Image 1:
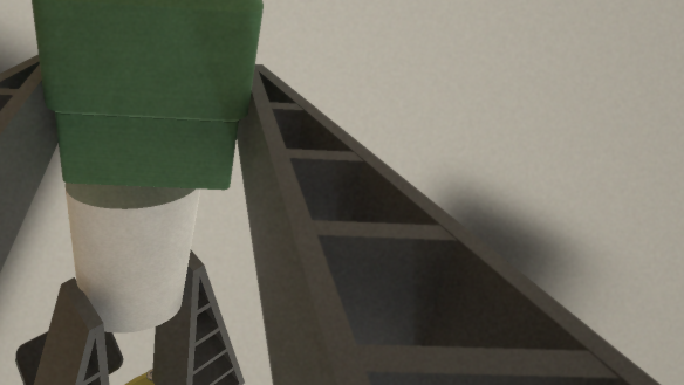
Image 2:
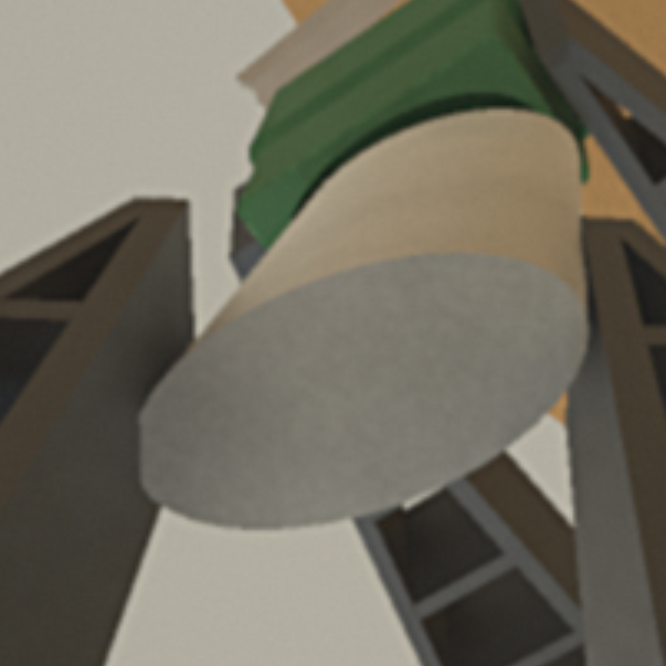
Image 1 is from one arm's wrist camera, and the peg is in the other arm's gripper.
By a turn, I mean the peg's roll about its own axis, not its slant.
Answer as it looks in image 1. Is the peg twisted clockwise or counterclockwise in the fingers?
clockwise
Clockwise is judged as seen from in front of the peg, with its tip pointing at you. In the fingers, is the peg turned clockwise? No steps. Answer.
yes
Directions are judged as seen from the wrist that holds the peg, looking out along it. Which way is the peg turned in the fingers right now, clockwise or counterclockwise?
counterclockwise
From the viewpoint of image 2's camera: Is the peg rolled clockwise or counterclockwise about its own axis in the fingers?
counterclockwise
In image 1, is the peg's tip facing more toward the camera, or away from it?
toward
